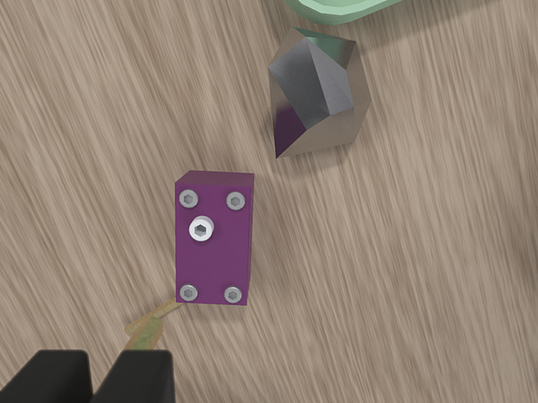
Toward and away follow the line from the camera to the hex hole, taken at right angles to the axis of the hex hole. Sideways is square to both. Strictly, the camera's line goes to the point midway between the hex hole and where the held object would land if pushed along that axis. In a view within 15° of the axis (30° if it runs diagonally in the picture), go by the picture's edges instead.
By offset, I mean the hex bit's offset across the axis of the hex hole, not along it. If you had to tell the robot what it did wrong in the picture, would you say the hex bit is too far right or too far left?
I'd say it's too far right.
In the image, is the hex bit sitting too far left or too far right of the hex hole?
Right
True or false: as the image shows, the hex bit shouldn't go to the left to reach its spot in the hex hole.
False
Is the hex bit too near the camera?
Yes
